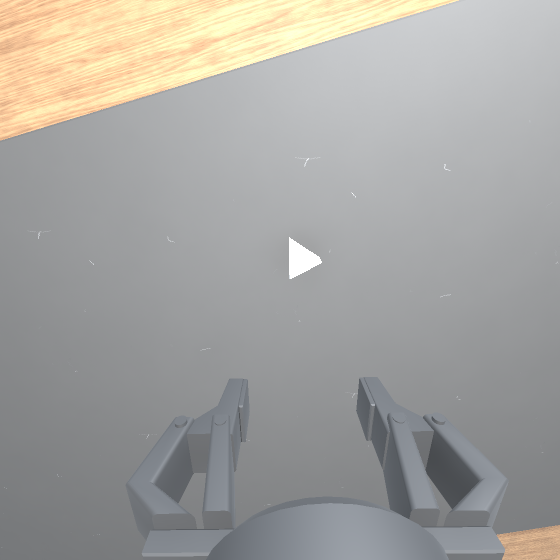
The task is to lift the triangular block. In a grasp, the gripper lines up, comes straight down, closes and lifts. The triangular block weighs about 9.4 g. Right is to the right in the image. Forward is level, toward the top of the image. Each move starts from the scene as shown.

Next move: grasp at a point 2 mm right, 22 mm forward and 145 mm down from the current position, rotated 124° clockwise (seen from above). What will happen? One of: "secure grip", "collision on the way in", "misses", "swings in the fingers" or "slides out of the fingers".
secure grip

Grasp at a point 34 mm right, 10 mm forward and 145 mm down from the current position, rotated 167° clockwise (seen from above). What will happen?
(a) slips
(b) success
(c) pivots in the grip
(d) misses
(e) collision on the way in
d

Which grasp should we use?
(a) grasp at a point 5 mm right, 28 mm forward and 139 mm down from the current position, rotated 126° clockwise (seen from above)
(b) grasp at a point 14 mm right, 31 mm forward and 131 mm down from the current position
(a)

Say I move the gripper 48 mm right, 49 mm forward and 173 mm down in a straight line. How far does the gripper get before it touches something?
About 142 mm

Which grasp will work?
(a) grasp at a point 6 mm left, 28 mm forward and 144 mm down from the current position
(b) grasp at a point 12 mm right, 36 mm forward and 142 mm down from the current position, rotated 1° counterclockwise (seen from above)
(b)

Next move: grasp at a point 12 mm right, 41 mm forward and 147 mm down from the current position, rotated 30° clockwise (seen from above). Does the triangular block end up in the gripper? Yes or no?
Yes
